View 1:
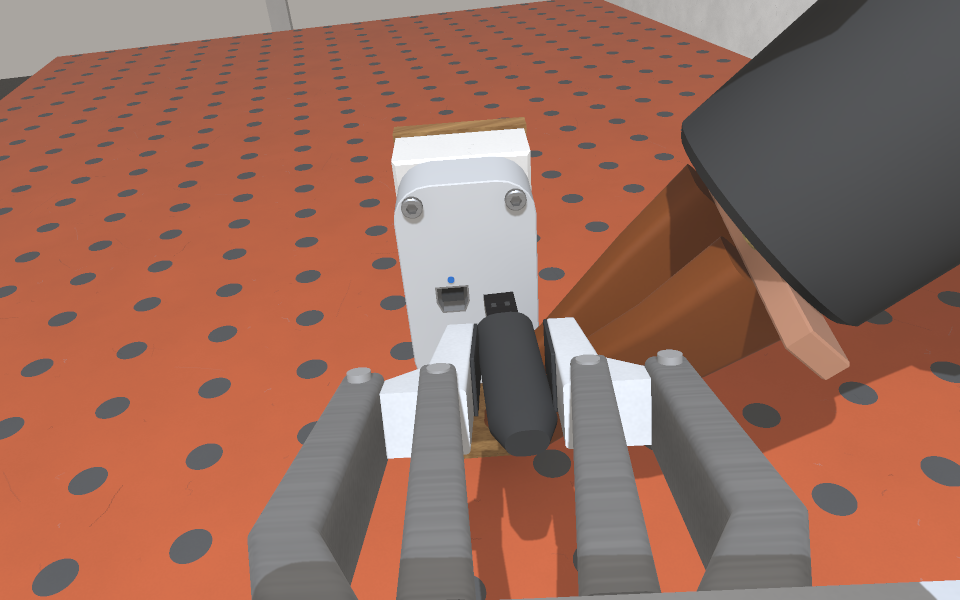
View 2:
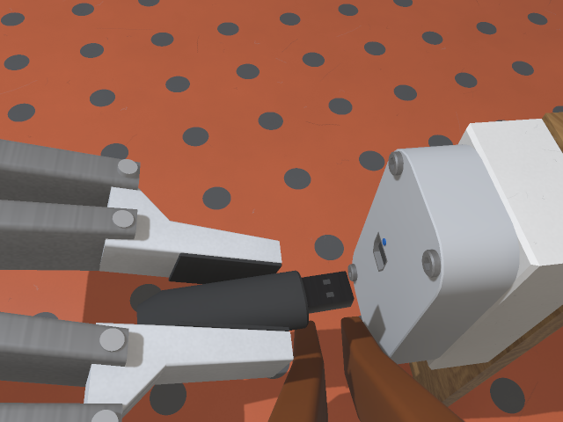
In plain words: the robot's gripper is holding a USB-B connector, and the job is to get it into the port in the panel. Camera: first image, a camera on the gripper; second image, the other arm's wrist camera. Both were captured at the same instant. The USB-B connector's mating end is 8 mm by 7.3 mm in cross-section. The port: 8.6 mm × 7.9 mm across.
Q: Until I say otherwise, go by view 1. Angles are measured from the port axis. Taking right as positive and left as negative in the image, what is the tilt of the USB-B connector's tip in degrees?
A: -3°
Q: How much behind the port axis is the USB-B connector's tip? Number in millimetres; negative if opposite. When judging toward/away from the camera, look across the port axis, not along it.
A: -6.1
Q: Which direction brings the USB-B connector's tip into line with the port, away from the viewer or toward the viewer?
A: away
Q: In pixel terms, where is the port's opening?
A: (453, 299)
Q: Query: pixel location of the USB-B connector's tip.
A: (498, 303)
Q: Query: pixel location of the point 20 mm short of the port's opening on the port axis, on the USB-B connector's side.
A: (453, 340)
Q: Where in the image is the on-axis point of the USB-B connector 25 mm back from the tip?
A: (510, 361)
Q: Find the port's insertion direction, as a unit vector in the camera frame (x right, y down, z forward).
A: [-0.04, -0.54, 0.84]
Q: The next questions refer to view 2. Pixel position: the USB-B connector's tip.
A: (347, 291)
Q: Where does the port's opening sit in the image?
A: (379, 254)
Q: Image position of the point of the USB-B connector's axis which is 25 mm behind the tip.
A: (251, 306)
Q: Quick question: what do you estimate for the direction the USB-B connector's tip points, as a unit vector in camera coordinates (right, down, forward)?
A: [0.98, -0.13, 0.16]
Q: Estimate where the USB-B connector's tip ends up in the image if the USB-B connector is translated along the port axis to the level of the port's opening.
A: (397, 285)
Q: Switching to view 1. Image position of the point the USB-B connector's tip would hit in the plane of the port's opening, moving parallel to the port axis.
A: (495, 278)
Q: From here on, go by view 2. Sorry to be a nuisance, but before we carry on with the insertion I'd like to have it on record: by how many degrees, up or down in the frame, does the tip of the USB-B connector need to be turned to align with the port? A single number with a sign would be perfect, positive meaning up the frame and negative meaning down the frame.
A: -3°
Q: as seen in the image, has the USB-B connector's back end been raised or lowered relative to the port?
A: it's been lowered.
